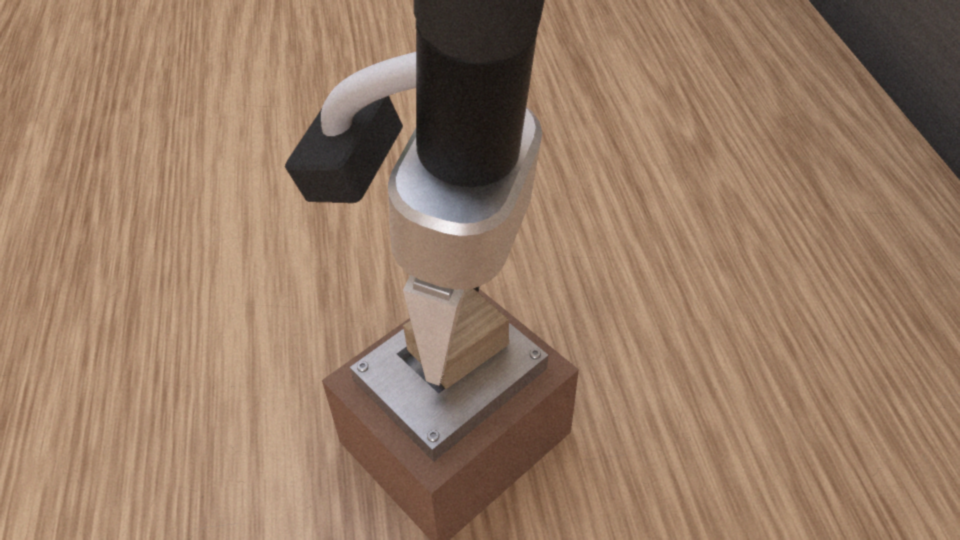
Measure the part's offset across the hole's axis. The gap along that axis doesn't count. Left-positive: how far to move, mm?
5.9 mm
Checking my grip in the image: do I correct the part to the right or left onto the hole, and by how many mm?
Left, 5.9 mm
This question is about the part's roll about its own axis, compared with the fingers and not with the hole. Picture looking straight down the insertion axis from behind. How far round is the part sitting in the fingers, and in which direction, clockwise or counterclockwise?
30.5° clockwise
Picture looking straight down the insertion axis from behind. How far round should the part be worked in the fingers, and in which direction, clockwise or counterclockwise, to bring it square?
30.5° counterclockwise
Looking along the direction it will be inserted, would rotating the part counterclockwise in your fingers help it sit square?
Yes
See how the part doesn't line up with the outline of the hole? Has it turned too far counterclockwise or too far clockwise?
clockwise
